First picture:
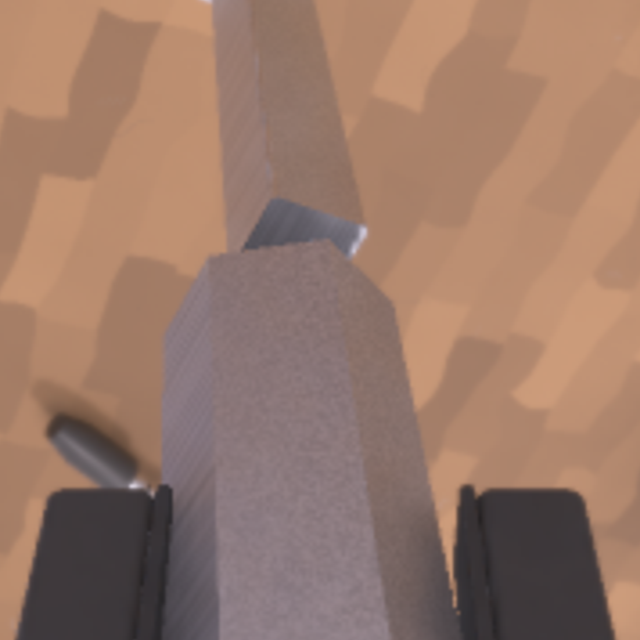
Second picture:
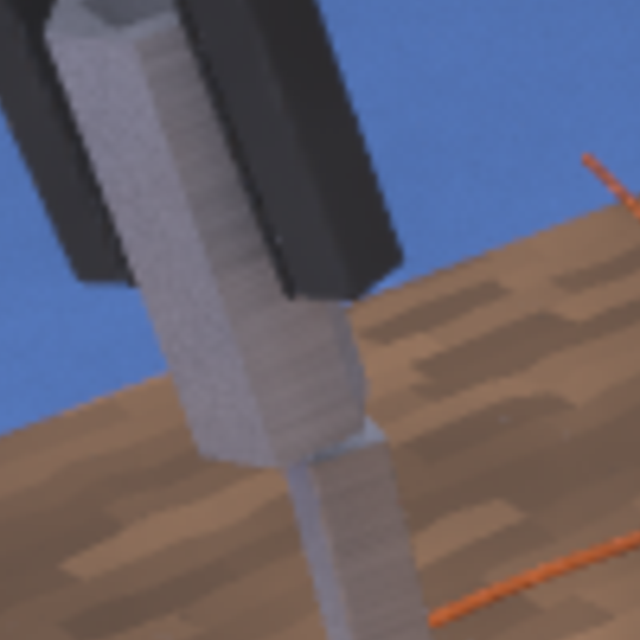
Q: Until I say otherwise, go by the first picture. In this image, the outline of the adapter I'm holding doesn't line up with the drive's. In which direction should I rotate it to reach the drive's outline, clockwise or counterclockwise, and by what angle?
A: Clockwise, 2°.
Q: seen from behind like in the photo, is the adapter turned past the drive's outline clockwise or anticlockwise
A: anticlockwise
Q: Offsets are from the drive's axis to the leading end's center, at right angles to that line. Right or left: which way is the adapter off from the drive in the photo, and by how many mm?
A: Left, 2 mm
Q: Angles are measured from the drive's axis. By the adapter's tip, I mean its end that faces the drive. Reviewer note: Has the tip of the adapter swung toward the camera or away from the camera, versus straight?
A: The tip has swung 5° toward the camera.
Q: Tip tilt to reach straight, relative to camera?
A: 5° away from the camera.
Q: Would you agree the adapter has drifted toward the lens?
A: No
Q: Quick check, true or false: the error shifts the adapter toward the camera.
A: False
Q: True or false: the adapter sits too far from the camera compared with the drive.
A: True
